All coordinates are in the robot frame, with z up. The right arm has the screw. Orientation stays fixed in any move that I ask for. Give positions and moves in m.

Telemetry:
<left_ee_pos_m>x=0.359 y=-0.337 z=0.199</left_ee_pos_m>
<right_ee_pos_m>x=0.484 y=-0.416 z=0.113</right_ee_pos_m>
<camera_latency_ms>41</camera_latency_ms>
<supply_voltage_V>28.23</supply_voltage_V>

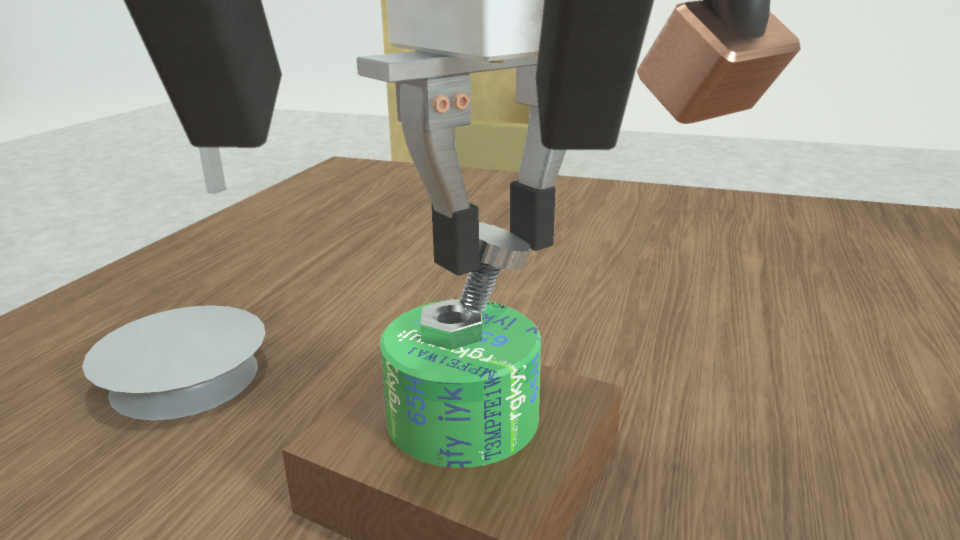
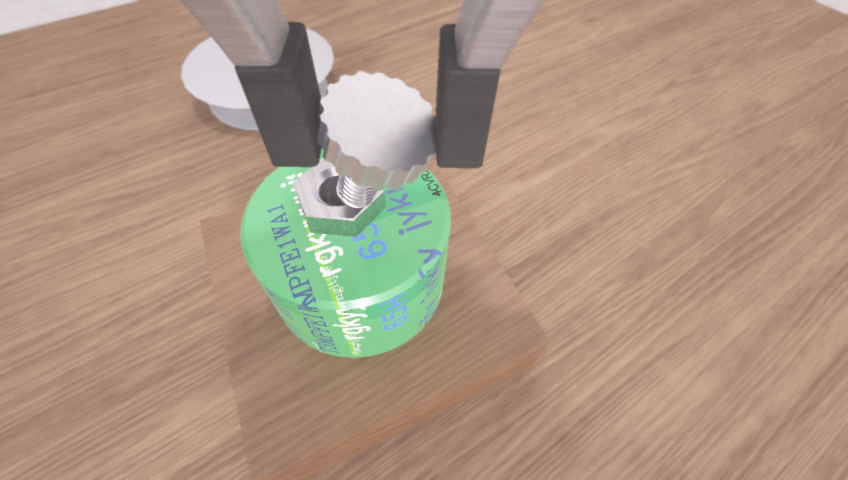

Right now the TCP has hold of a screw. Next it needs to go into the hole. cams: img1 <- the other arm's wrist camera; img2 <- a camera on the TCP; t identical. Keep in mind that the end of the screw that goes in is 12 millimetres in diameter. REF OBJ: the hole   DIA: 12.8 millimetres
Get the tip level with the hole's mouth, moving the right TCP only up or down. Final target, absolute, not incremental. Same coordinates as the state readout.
x=0.484 y=-0.416 z=0.109
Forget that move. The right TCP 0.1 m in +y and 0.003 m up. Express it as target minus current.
x=0.000 y=0.100 z=0.003
